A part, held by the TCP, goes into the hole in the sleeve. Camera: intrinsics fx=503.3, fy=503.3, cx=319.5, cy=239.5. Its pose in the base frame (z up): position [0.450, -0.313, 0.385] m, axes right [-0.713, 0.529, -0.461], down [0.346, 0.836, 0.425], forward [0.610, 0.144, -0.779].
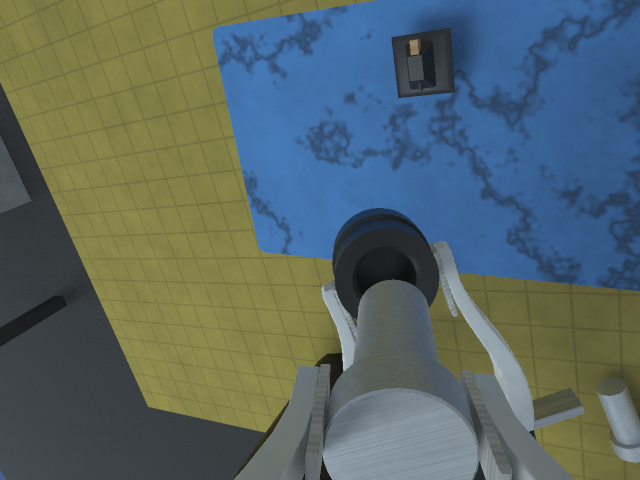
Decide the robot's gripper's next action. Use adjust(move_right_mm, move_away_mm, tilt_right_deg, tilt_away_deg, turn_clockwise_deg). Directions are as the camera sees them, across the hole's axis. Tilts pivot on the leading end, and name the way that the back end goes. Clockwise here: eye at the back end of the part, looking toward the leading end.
adjust(1.0, -2.1, 6, -6, 0)
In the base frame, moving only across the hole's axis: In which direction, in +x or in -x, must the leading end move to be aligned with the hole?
-x
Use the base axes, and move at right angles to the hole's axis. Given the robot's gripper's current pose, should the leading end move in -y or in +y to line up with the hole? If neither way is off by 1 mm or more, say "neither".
-y
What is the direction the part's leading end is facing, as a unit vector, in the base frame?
[0.38, -0.07, -0.92]
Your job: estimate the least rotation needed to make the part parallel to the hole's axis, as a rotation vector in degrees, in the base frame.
[3, -7, 2]
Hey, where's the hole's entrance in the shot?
(386, 279)
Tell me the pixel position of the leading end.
(393, 311)
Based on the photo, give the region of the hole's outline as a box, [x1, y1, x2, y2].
[356, 250, 417, 308]
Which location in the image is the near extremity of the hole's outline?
(378, 251)
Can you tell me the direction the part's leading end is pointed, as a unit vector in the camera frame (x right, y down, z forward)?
[0.12, -0.32, 0.94]
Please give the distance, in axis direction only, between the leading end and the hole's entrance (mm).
28.9 mm
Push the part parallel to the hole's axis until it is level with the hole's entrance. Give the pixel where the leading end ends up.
(385, 285)
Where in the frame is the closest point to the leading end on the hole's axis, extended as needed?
(394, 304)
